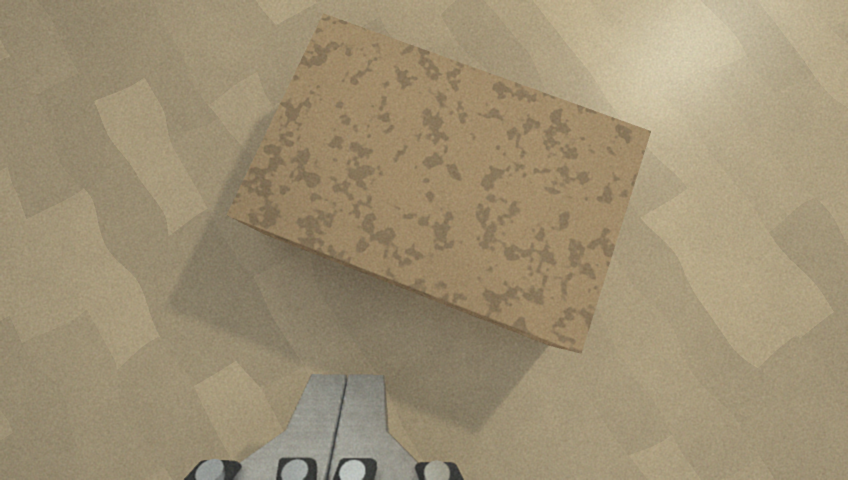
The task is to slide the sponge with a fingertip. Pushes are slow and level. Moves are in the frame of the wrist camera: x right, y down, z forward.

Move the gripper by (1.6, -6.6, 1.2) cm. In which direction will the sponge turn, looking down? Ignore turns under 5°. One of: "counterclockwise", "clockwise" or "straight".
clockwise

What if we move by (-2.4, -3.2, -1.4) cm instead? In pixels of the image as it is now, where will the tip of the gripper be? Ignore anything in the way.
(224, 270)

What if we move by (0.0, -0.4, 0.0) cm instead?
(349, 378)

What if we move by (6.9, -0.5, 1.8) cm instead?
(604, 354)
